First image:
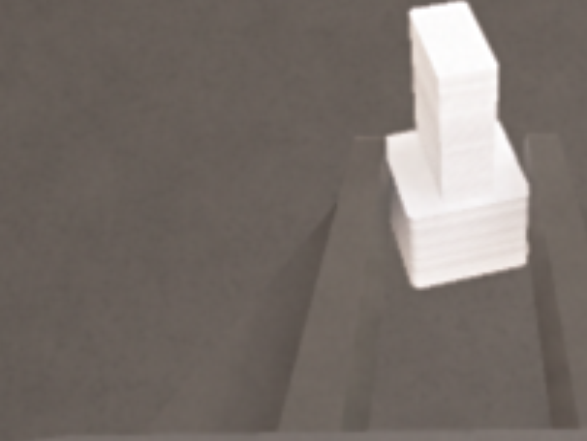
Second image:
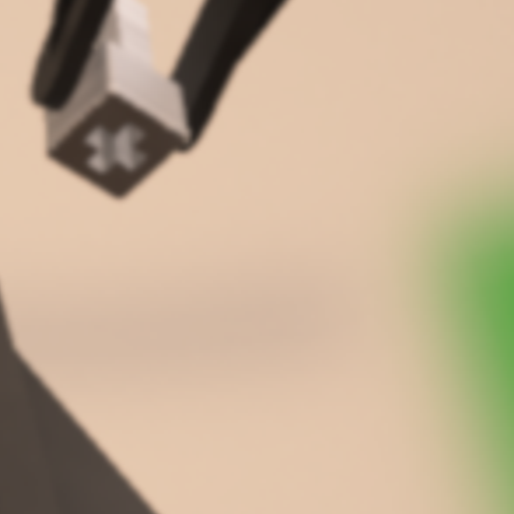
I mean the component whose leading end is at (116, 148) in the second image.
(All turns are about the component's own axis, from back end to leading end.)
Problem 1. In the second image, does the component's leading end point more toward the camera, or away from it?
Toward

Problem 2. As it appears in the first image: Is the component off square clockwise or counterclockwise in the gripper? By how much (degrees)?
Counterclockwise, 15°
